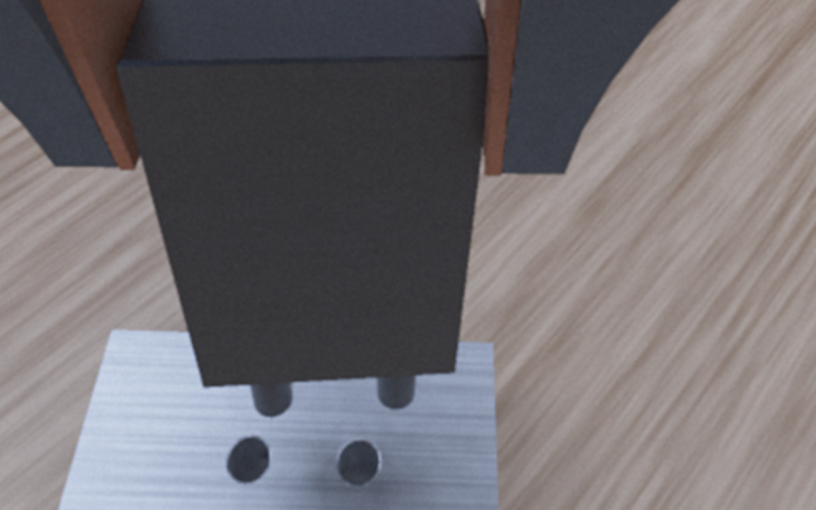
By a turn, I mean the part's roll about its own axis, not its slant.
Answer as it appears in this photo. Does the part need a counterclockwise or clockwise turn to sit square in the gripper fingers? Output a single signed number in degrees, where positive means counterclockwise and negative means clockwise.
-6
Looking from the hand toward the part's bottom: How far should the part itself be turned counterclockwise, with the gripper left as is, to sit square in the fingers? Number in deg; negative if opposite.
-6
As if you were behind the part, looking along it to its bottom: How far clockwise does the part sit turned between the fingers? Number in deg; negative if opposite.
-6
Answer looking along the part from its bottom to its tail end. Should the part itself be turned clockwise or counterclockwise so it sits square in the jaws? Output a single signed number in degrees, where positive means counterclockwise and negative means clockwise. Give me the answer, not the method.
6
